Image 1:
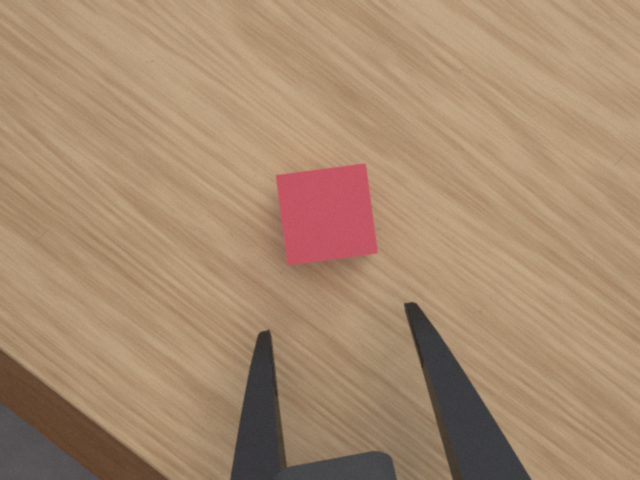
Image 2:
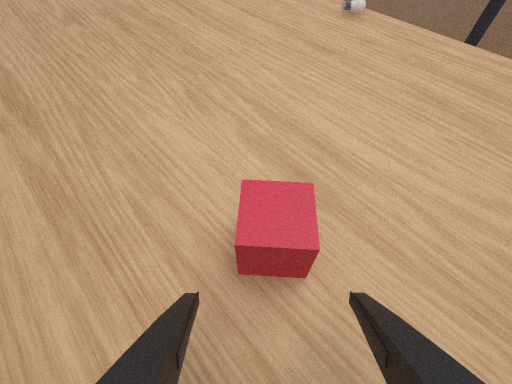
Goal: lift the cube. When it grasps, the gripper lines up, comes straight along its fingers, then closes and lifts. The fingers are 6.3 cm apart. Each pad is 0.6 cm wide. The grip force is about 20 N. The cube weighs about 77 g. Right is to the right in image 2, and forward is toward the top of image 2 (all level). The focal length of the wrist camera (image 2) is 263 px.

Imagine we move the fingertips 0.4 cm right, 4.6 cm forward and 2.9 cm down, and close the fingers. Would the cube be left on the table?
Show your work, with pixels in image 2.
Open fingertips: (223, 231) and (325, 231)
Their height above the table: 2.6 cm
Way in: clear.
The fingers overlap it by 2.7 cm from their tips.
Width at the pads: 4.4 cm
Once gripped, the pads press on it head-on.
Weight: about 77 g
Center of mass: (274, 230)
The pads can hold that.
Answer: No.

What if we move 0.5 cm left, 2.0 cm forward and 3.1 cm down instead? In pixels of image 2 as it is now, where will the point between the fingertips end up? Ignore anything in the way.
(259, 275)

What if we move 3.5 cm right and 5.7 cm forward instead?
(333, 190)

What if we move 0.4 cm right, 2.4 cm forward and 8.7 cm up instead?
(318, 63)

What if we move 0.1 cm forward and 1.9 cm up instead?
(278, 281)

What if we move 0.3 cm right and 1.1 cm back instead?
(282, 327)

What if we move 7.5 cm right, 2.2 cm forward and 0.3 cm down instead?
(428, 252)
